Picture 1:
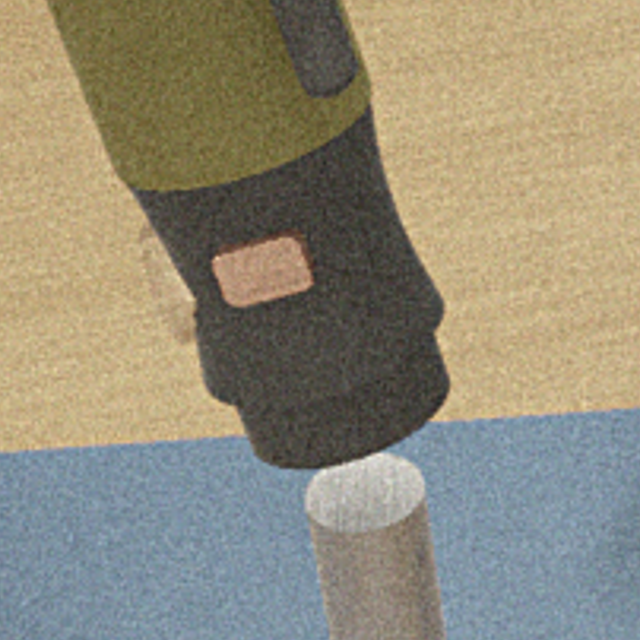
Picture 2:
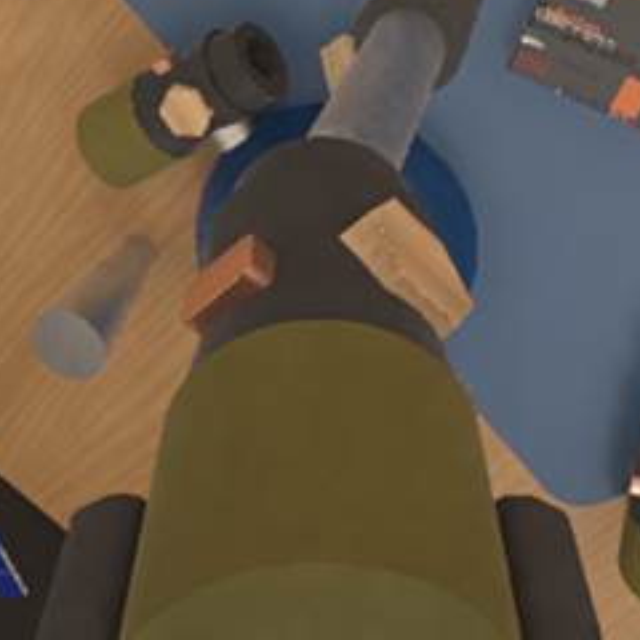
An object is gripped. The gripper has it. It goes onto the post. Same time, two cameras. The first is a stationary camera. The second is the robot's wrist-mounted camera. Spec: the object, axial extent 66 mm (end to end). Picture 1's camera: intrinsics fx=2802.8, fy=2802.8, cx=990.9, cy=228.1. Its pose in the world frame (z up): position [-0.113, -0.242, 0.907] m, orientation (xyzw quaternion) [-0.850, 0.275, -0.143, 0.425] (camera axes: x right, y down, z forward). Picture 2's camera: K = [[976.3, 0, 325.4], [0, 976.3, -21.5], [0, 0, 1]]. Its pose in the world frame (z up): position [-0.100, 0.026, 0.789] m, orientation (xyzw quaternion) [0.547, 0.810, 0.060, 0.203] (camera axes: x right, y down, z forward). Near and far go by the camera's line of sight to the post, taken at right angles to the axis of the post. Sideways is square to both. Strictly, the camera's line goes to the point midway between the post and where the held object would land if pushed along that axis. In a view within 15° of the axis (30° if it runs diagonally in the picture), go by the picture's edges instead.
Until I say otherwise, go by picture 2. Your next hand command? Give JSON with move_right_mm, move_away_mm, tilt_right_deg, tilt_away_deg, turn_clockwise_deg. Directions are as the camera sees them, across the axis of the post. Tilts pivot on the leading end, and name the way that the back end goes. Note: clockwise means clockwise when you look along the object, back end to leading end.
{"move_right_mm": 0.0, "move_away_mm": 0.0, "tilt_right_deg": -14, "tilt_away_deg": 6, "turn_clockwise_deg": 0}
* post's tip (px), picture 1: (364, 492)
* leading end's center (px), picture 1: (351, 413)
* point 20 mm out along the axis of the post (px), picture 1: (345, 372)
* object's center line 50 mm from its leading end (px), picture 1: (218, 58)
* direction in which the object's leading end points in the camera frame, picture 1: [0.21, 0.86, 0.46]
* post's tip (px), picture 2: (345, 170)
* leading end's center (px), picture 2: (321, 218)
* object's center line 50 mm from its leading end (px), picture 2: (320, 530)
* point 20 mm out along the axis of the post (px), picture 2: (308, 245)
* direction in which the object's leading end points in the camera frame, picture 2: [0.00, -0.33, 0.94]
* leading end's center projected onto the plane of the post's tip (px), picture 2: (345, 170)
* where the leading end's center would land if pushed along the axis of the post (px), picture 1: (364, 492)
